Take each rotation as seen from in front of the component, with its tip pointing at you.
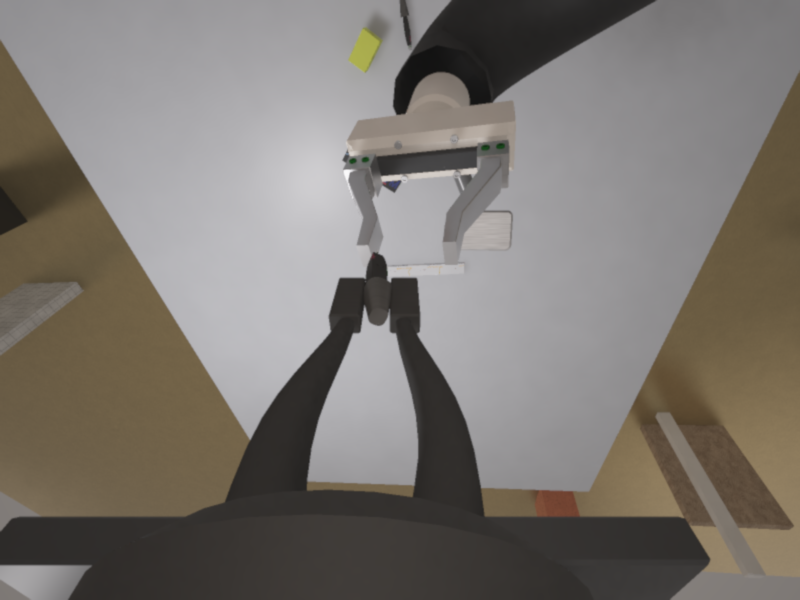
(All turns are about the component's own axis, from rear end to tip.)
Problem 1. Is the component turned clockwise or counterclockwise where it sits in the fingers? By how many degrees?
Counterclockwise, 25°
